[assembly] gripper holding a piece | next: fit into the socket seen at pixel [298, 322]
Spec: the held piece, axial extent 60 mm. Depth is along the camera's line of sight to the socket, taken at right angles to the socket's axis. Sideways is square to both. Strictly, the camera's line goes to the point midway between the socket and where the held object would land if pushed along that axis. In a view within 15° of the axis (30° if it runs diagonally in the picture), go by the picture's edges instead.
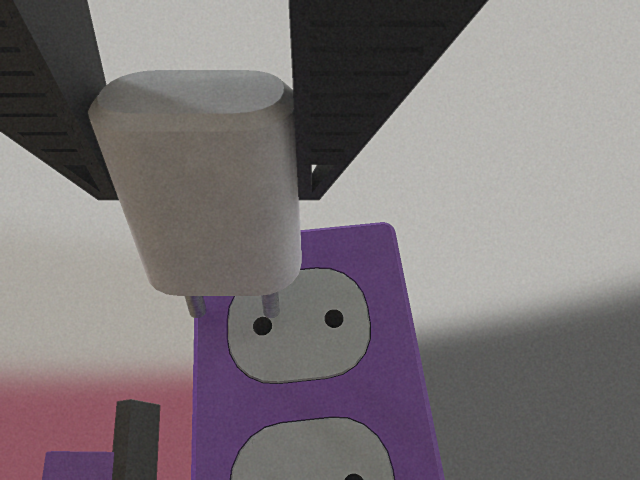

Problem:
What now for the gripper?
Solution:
Tilt the piece's tail end 10° to the left and 19° nearer to the camera, pivoting on its tip. Twist it 6° anticlockwise, as seen from its tail end. Shift the piece 14 mm to the right and 8 mm nearer to the camera. Then slide it straight in.

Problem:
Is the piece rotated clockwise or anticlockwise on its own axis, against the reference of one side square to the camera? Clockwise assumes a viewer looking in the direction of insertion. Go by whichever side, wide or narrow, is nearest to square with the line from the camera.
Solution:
Clockwise
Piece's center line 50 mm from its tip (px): [202, 142]
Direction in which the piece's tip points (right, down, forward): [0.00, 0.74, 0.67]
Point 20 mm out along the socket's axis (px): [293, 297]
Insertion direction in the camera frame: [0.02, 0.44, 0.90]
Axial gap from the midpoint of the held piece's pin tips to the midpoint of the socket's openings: 4 mm
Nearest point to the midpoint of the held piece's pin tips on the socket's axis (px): [297, 318]
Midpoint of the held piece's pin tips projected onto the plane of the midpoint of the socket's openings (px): [237, 316]
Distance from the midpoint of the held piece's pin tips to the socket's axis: 16 mm
